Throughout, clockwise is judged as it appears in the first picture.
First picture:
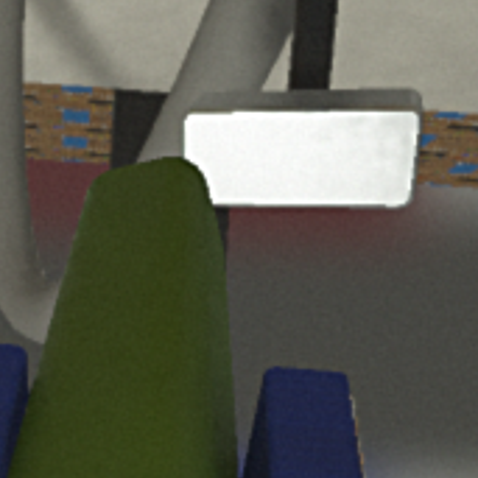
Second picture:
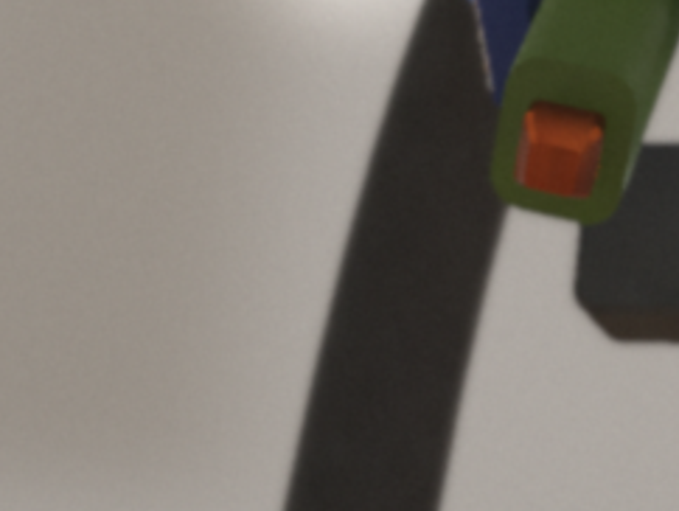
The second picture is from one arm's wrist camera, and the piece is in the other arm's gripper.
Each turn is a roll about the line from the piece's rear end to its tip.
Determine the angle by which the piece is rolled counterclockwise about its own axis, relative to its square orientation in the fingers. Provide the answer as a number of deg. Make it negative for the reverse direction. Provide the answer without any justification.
19
